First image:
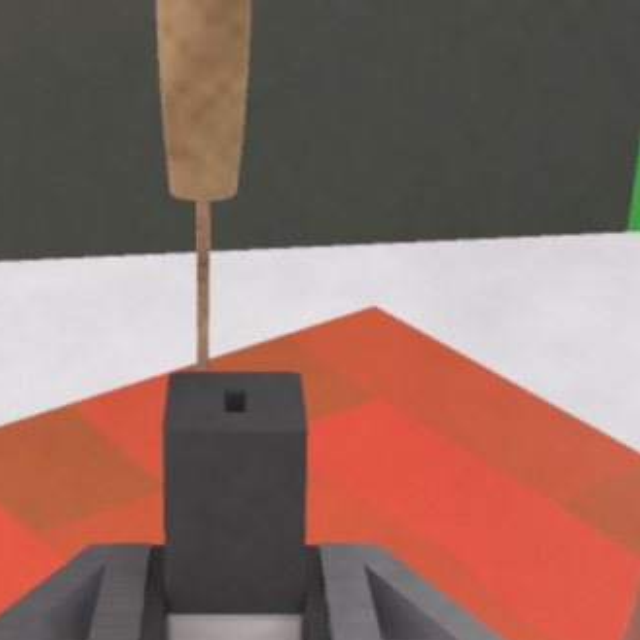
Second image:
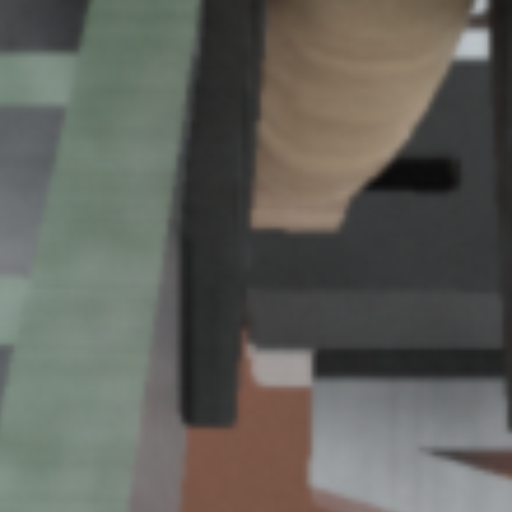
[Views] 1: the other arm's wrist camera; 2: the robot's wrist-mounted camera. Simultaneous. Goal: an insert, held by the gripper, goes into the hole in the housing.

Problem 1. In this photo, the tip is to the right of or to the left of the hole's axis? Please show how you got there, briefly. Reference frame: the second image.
Tip at [286, 219], hole at [398, 173]
Gap along the axis ≈ 1.7 mm
Pushed straight in, it lands at [287, 227]
Its miss has a component of 111.5 px left
Scale that way ≈ 23.16 px/mm
Offset = 111.5 / 23.16 = 4.8 mm
Answer: left

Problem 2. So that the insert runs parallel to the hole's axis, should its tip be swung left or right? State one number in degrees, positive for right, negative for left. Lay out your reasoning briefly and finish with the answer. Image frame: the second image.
Tip at [286, 219]
30 mm back along its center line: [353, 25]
If it were straight, that would be at [270, 34]
The difference has a component of 83.1 px right
At about 28.41 px/mm, that's 83.1 / 28.41 = 2.9 mm
Its rear end leans asin(2.9 / 30) = 6° that way, so its tip points left
Answer: +6

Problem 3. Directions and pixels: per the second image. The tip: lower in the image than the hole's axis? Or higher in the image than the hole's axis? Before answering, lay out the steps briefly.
Tip at [286, 219], hole at [398, 173]
Gap along the axis ≈ 1.7 mm
Pushed straight in, it lands at [287, 227]
Its miss has a component of 53.9 px toward the bottom of the picture
Scale that way ≈ 22.71 px/mm
Offset = 53.9 / 22.71 = 2.4 mm
Answer: lower

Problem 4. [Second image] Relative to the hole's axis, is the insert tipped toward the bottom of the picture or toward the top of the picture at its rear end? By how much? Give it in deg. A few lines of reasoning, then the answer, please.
Tip at [286, 219]
30 mm back along its center line: [353, 25]
If it were straight, that would be at [270, 34]
The difference has a component of 8.9 px toward the top of the picture
At about 27.46 px/mm, that's 8.9 / 27.46 = 0.3 mm
Its rear end leans asin(0.3 / 30) = 1° that way, so its tip points toward the bottom of the picture
Answer: up, 1 degree
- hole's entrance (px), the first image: [234, 400]
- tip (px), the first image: [202, 359]
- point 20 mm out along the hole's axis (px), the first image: [234, 126]
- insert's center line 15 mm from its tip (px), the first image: [203, 166]
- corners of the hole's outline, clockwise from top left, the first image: [224, 389], [245, 389], [245, 411], [224, 411]
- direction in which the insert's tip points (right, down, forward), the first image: [-0.01, 0.88, 0.48]
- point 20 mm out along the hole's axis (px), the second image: [403, 53]
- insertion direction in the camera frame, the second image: [0.02, 0.32, 0.95]
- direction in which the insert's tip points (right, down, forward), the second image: [-0.08, 0.33, 0.94]
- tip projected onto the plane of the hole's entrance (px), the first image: [203, 380]
